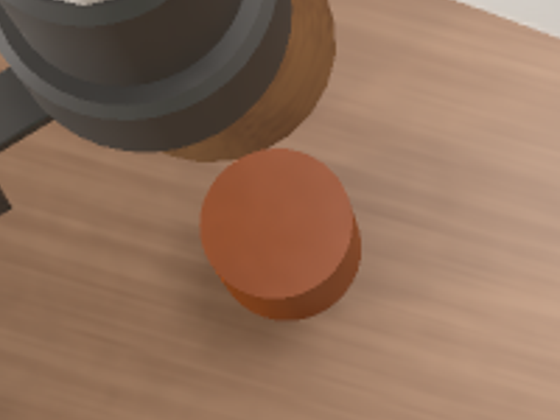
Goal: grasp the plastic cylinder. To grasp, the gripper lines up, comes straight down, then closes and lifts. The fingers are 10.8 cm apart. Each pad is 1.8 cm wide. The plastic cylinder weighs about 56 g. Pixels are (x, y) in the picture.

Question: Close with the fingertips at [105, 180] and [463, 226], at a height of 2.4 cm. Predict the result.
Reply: It's held firmly, and lifts cleanly.
